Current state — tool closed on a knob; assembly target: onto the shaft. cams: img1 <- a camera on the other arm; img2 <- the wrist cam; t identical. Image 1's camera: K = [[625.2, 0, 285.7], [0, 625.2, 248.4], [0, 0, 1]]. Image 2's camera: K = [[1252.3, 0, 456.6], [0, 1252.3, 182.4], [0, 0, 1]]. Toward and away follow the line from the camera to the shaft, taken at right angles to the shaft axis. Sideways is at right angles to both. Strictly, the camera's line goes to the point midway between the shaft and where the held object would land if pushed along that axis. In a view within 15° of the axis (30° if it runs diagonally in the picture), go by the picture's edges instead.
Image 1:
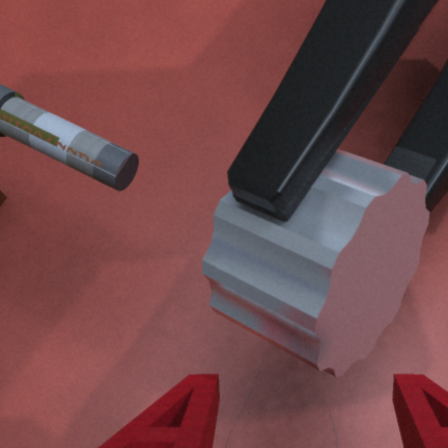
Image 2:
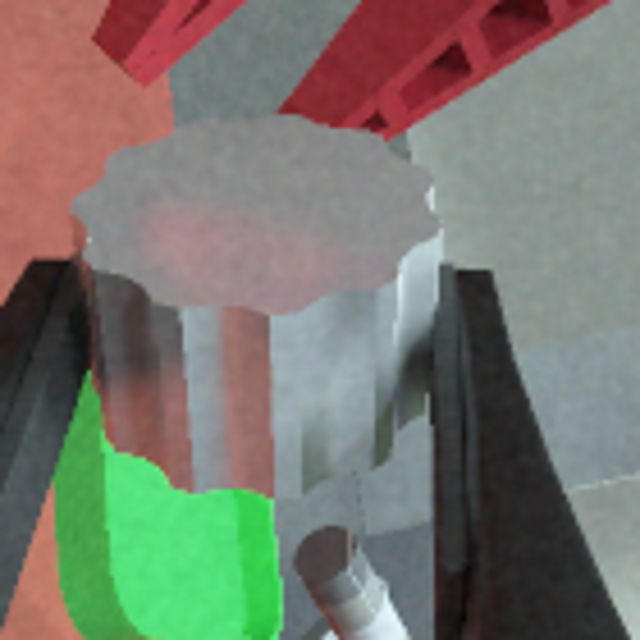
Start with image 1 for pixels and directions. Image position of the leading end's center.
(270, 230)
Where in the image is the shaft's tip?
(127, 172)
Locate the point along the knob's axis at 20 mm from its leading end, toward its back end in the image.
(369, 274)
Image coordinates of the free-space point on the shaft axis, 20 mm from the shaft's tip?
(219, 217)
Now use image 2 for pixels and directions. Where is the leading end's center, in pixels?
(266, 376)
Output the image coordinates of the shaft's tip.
(324, 553)
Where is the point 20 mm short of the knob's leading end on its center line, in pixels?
(260, 215)
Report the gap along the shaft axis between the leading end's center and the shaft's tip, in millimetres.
30 mm
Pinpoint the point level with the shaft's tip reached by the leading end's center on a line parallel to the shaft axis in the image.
(362, 548)
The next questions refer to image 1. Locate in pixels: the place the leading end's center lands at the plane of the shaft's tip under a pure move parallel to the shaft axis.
(122, 158)
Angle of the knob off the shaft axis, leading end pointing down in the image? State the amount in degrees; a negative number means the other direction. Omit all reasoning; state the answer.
1
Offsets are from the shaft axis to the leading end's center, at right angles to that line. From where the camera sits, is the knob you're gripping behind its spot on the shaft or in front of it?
In front
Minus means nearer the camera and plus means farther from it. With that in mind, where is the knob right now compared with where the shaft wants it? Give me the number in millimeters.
-4 mm
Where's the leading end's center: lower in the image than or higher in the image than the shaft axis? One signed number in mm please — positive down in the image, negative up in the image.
-2
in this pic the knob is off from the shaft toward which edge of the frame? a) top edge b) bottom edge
a
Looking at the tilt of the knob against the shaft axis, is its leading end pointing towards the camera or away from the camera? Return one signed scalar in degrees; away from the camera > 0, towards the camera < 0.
20
